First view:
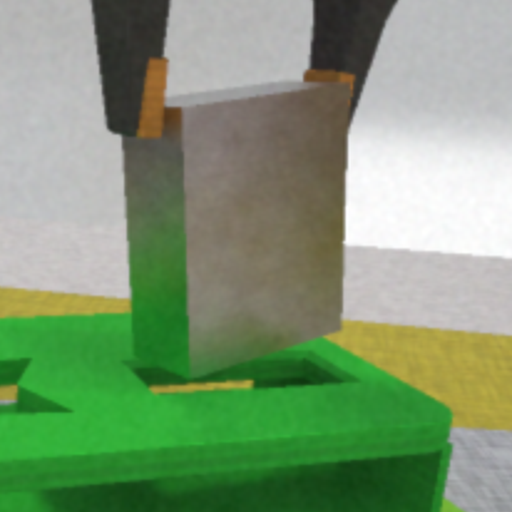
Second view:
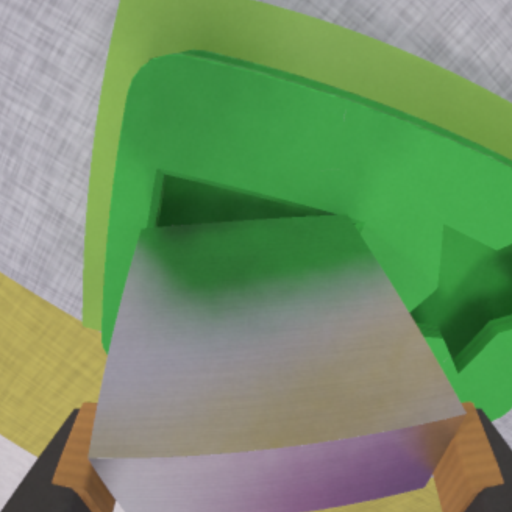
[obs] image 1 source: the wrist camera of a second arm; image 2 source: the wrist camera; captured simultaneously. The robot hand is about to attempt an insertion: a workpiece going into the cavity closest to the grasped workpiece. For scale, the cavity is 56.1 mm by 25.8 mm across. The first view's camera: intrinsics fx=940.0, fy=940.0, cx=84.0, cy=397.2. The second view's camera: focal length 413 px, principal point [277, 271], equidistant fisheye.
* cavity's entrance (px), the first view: [239, 370]
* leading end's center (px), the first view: [239, 342]
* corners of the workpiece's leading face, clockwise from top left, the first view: [133, 355], [280, 311], [341, 330], [190, 379]
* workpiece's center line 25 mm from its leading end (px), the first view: [238, 254]
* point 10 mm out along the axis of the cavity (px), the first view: [243, 336]
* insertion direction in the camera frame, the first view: [-0.04, 0.94, 0.34]
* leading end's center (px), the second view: [247, 260]
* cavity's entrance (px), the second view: [250, 240]
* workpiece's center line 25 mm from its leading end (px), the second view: [256, 319]
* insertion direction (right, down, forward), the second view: [-0.03, -0.54, 0.84]
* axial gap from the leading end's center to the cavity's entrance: 7.5 mm
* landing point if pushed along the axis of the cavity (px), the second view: [248, 246]
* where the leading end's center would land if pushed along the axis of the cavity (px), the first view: [236, 368]

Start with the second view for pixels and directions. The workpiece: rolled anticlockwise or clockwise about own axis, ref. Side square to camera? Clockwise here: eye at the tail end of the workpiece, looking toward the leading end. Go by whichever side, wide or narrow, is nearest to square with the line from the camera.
clockwise

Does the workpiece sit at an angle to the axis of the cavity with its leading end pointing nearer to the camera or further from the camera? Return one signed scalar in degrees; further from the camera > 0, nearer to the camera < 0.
-1

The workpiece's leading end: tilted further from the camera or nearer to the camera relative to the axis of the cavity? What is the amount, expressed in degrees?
1° nearer

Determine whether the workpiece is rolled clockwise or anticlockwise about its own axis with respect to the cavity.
anticlockwise

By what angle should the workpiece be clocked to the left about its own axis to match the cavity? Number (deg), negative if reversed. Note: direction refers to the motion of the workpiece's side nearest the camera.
-17

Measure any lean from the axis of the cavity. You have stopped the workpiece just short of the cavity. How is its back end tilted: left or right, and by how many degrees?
Right, 7°

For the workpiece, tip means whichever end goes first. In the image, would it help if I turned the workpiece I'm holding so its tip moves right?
Yes

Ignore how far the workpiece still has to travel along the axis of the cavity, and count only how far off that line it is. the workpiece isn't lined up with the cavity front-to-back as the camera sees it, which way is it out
back, away from the camera

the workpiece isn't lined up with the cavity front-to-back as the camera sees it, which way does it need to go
forward, toward the camera

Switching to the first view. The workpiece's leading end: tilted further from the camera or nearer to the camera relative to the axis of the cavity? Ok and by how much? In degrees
3° further

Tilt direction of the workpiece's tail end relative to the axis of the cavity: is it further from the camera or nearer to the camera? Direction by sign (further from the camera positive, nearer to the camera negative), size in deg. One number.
-3
